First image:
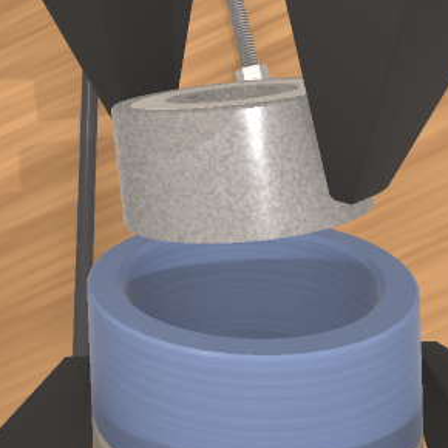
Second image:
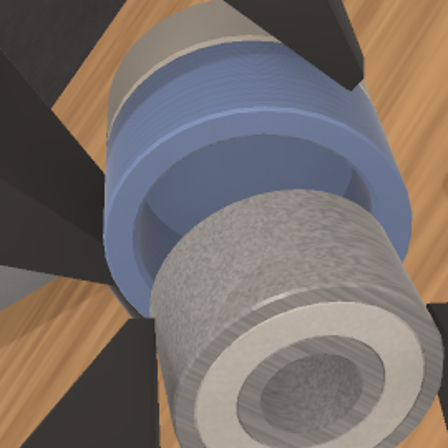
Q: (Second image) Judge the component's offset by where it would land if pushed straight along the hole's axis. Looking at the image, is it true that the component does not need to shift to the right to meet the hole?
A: Yes

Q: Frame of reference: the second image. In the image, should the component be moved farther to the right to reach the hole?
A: No

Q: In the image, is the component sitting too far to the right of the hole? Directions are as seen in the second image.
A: Yes

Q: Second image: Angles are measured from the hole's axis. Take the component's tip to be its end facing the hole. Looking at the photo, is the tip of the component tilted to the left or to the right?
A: To the left.

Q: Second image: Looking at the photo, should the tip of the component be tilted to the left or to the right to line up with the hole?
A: To the right.

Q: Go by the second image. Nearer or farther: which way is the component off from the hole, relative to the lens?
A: Farther

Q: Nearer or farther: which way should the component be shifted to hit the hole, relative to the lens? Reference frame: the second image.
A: Nearer

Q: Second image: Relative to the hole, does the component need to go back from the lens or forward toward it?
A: Forward toward the lens, 1.4 mm.

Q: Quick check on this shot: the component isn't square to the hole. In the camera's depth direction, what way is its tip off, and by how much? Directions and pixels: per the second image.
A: Toward the camera, 2°
